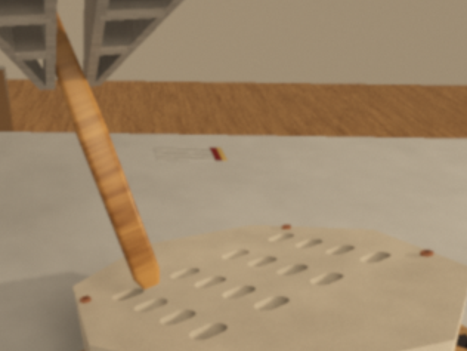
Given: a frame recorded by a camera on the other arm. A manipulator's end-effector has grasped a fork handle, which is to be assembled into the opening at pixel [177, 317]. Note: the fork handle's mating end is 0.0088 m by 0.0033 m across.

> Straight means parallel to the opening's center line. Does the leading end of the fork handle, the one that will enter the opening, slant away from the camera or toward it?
toward
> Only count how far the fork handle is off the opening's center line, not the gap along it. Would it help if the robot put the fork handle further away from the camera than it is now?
No
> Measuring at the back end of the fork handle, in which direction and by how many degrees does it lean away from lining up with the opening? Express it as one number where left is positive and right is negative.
+15.2°
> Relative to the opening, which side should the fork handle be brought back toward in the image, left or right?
Right
